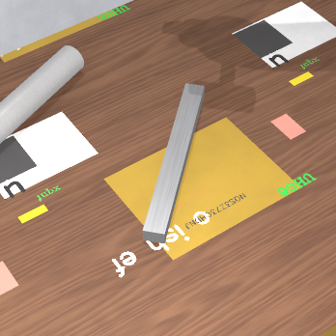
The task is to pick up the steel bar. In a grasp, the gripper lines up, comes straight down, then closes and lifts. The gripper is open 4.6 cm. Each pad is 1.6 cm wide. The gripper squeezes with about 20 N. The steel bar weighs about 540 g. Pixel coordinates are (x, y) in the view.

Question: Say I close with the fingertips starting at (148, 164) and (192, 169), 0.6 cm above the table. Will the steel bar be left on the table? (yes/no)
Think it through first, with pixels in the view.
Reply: Way in: clear.
The fingers overlap it by 0.9 cm from their tips.
Width at the pads: 2.2 cm
Once gripped, the pads press on it head-on.
Weight: about 540 g
Center of mass: (175, 157), 1.2 cm horizontally from the middle of where it's gripped
The pads can hold that.
Answer: no
